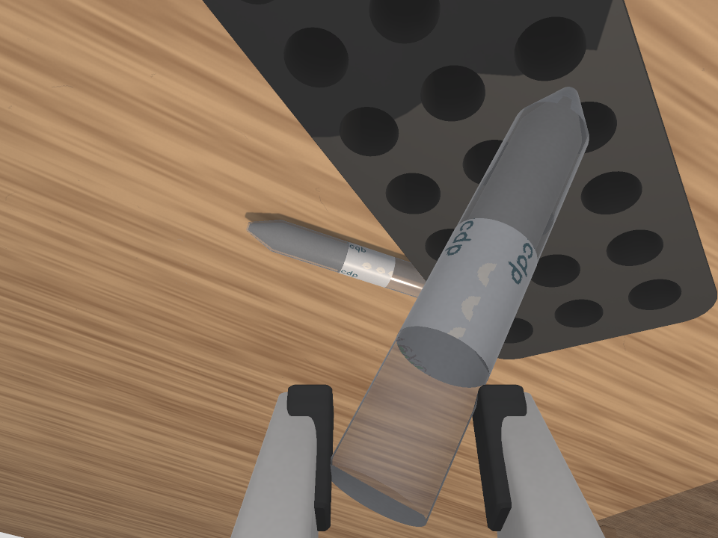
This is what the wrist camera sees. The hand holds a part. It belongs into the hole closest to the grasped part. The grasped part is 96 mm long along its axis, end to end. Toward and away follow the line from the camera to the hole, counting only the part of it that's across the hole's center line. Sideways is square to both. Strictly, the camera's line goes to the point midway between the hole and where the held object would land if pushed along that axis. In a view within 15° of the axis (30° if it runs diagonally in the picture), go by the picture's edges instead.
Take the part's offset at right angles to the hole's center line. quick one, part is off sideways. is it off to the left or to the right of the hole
to the right
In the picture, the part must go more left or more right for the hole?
More left
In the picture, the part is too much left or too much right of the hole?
Too much right
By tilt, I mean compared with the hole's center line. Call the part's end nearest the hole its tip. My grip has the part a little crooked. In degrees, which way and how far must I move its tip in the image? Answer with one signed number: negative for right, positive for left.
21°
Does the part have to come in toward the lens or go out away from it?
in
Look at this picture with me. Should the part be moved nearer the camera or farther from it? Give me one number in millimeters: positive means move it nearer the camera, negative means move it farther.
+2 mm
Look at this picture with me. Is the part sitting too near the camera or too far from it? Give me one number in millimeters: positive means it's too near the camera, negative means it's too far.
-2 mm
